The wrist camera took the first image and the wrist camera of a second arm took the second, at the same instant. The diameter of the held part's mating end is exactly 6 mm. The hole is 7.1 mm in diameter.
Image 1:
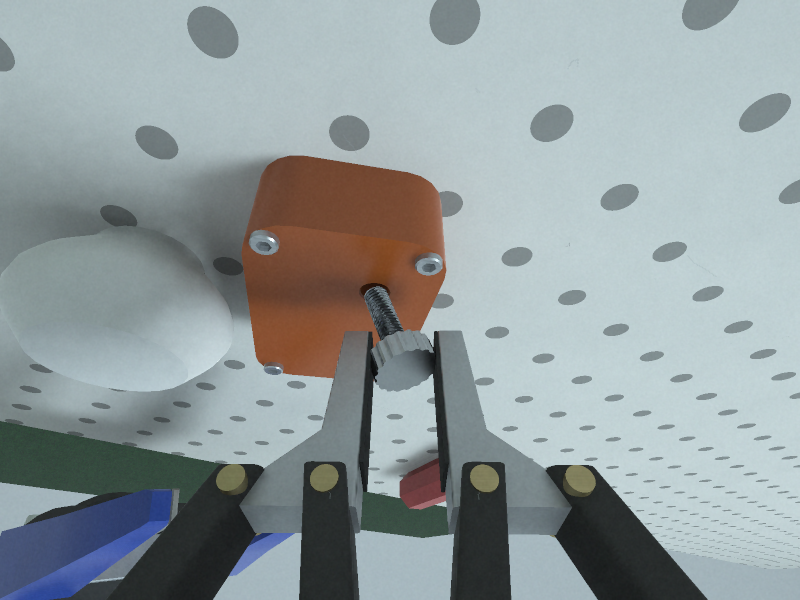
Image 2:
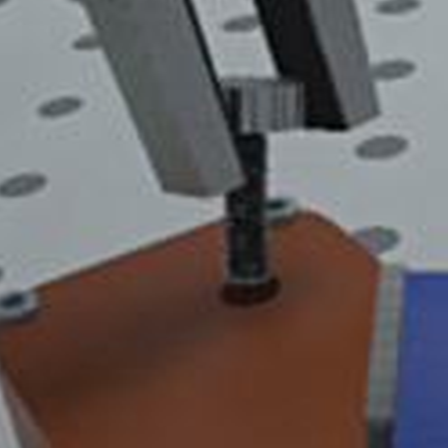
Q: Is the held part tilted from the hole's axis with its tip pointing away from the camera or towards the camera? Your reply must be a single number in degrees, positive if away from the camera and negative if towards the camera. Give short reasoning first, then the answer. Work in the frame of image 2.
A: If it were straight, the held part would be seen about 60° from end-on
It's seen about 78° from end-on
Its rear end leans 78 - 60 = 18° away from the camera, so its tip points towards the camera
Answer: -18
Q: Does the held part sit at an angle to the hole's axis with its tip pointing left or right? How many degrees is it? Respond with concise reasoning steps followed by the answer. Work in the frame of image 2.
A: Tip at (246, 279)
20 mm back along its center line: (245, 118)
If it were straight, that would be at (215, 135)
The difference has a component of 33.7 px right
At about 8.36 px/mm, that's 33.7 / 8.36 = 4.0 mm
Its rear end leans asin(4.0 / 20) = 12° that way, so its tip points left
Answer: left, 12°
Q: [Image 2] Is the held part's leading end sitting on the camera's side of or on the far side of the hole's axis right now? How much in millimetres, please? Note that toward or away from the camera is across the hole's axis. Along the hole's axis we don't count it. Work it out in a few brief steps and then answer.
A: Image 2: tip at (246, 279), hole at (249, 289)
Image 1: tip at (375, 294), hole at (374, 292)
Let g be the gap along the axis, d the offset away from image 2's camera, and s the offset to the right in image 2
s ≈ -0.2 mm
In image 2 it looks 1.3 mm out along the axis: 0.87 g + 0.5 d = 1.3
In image 1 it looks 0.5 mm out along the axis: 0.81 g - 0.53 d + 0.25 s = 0.5
Solving: g = 1.1 mm, d = 0.7 mm
Answer: far side, 0.7 mm
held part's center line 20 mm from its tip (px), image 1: (400, 354)
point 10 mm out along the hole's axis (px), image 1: (373, 326)
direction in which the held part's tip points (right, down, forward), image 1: [-0.31, -0.68, 0.67]
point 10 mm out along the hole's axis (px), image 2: (234, 219)
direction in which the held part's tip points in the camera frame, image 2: [-0.01, 1.00, 0.10]
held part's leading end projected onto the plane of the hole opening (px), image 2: (247, 286)
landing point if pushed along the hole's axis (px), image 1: (375, 290)
